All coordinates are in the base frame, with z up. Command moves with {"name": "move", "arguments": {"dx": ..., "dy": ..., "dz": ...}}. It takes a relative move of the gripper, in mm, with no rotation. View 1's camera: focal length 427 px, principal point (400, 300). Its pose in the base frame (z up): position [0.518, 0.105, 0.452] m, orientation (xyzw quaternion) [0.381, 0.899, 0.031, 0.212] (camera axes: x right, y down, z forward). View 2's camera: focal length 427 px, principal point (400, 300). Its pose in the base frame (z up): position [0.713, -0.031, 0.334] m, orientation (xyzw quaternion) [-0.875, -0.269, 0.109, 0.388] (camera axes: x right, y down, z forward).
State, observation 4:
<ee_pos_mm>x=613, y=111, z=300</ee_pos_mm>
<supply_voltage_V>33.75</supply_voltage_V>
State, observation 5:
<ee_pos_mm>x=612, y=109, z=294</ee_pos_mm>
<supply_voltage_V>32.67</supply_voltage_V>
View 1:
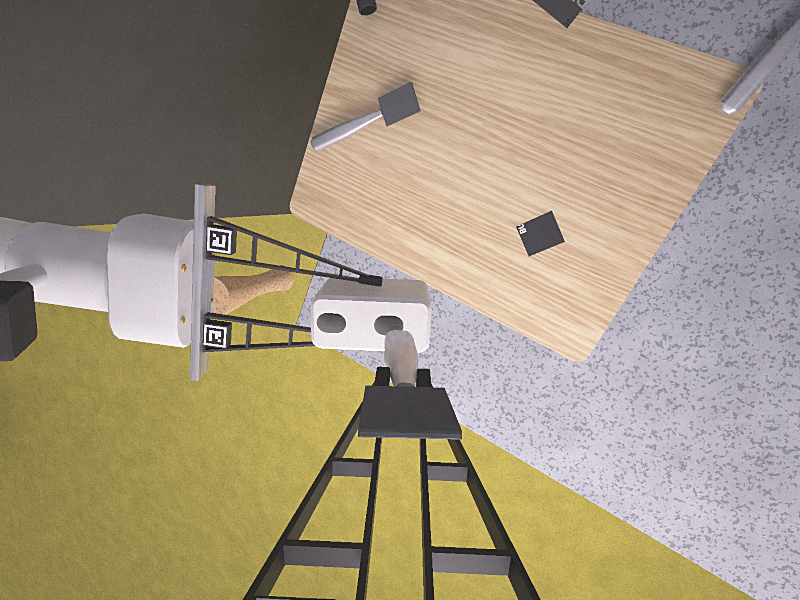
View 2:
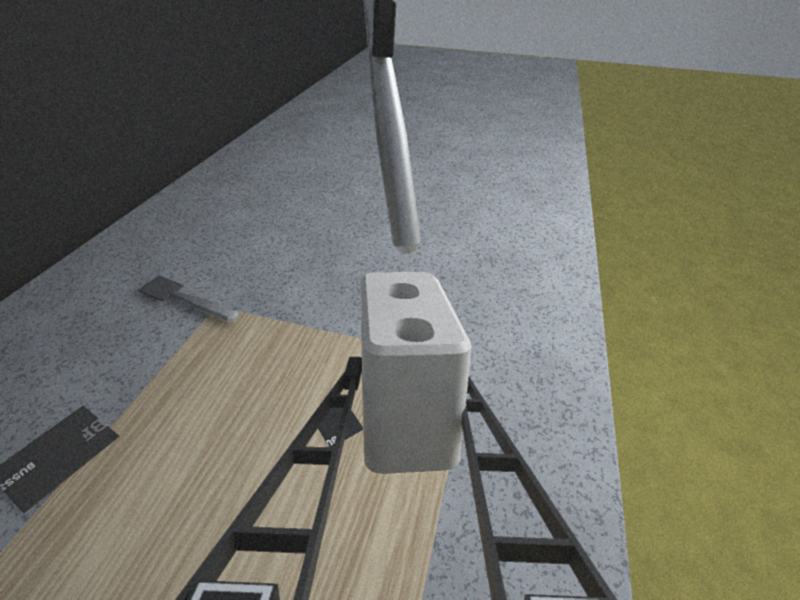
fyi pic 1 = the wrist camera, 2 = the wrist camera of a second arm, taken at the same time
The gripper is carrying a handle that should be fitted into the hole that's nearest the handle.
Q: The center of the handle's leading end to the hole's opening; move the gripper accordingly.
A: {"name": "move", "arguments": {"dx": 5, "dy": -11, "dz": -12}}
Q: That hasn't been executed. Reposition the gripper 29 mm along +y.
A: {"name": "move", "arguments": {"dx": 0, "dy": 29, "dz": 0}}
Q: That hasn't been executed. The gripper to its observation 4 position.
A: {"name": "move", "arguments": {"dx": 1, "dy": 2, "dz": 6}}
